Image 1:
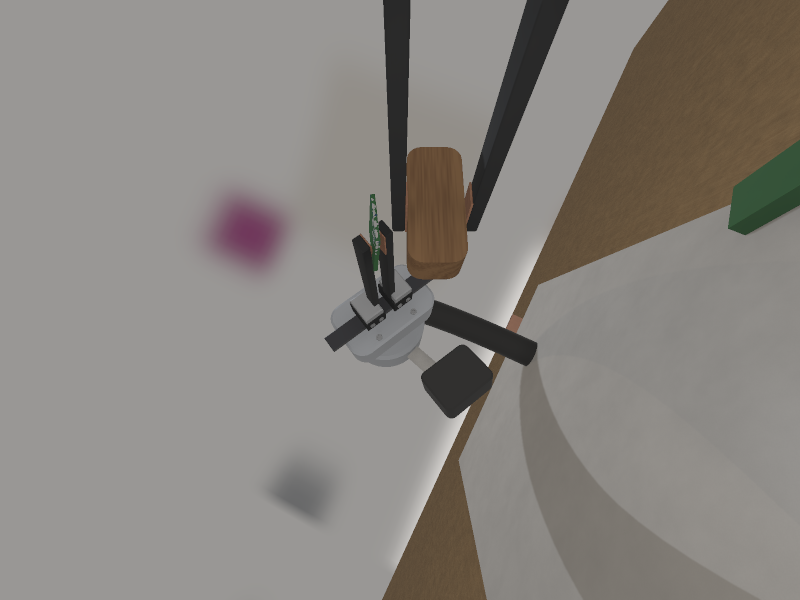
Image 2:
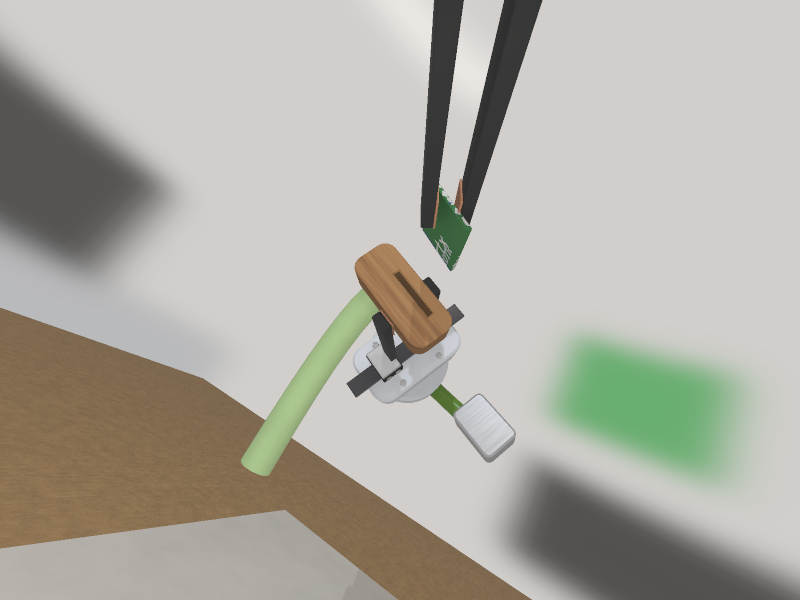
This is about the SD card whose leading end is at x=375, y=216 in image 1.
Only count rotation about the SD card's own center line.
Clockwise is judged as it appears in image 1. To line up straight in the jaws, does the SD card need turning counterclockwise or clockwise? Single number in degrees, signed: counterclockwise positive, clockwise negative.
31
